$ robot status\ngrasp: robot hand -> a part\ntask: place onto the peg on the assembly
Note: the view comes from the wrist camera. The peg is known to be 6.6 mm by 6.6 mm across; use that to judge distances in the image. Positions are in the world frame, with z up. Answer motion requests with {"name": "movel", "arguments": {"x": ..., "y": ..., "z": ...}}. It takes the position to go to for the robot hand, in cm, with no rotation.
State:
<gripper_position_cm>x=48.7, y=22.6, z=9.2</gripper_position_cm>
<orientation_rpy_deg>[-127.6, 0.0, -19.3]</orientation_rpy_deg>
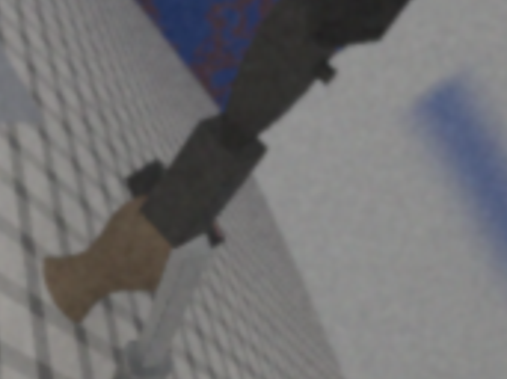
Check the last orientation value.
[-127.6, 0.0, -19.3]

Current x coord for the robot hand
48.7
